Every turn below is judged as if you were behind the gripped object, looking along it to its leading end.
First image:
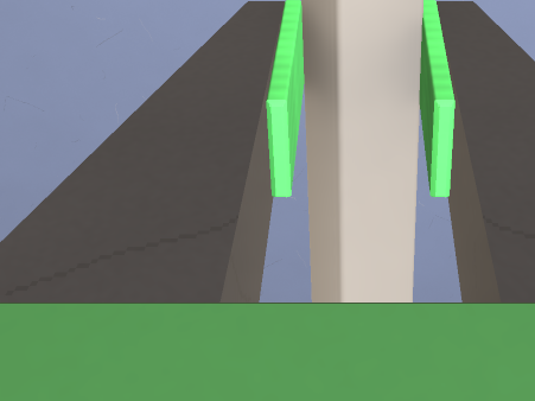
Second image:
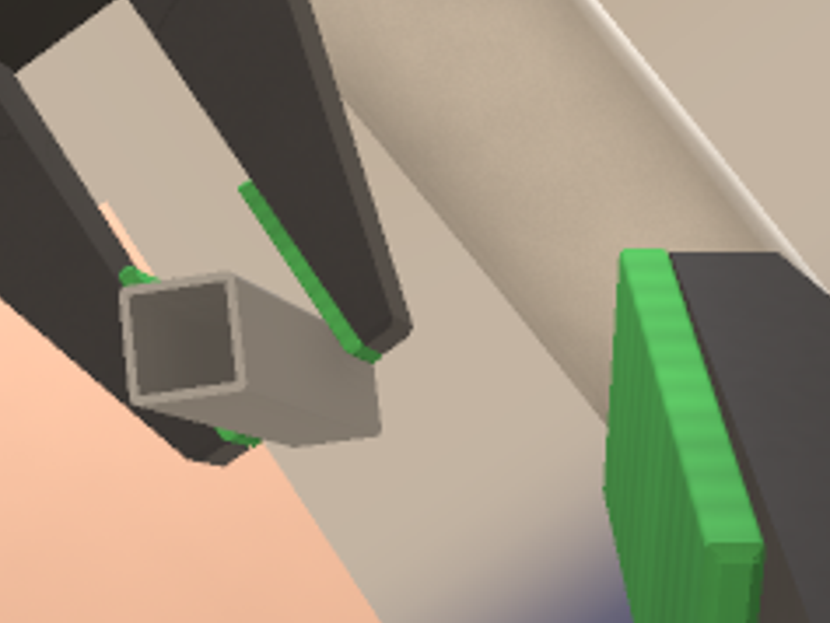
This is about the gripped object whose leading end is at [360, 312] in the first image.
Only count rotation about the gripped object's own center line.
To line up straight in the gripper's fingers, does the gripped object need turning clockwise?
yes

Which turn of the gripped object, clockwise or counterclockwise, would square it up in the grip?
clockwise

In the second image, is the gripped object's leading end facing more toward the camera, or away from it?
toward
